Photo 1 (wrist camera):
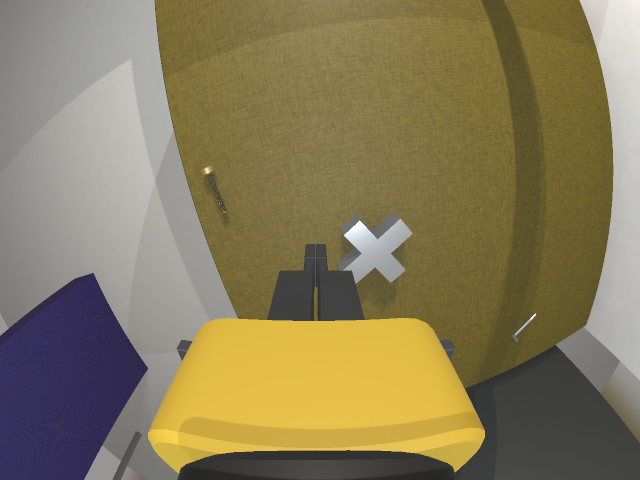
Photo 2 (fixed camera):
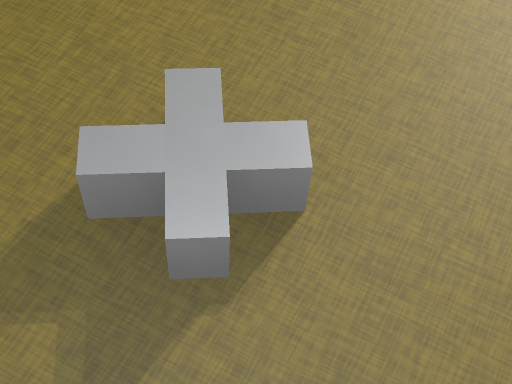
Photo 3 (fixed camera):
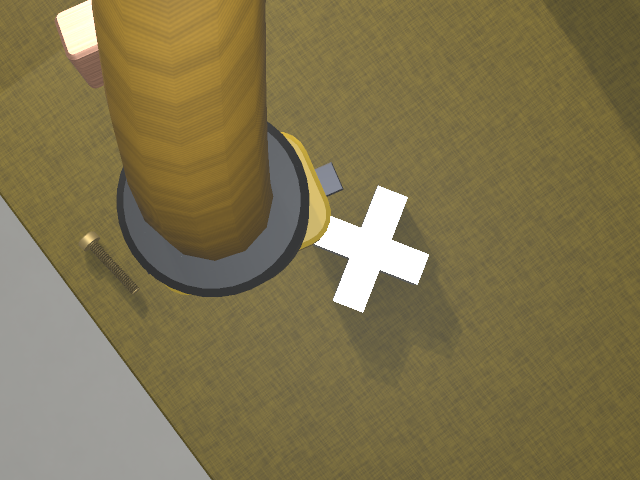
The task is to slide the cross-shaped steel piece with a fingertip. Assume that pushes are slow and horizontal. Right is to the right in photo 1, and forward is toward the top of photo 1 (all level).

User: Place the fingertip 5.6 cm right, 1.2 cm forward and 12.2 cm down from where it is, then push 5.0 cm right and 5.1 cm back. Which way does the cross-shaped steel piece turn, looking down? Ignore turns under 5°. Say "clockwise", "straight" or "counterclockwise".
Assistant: clockwise
